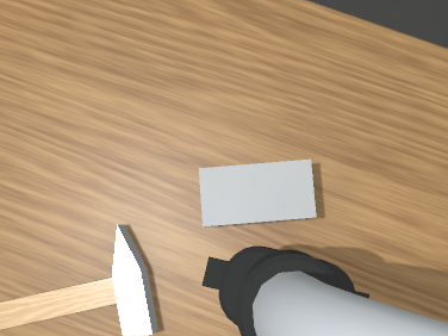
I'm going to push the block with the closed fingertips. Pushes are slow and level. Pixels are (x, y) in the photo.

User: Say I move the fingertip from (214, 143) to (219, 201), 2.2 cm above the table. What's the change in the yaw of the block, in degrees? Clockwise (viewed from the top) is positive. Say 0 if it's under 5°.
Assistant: -31
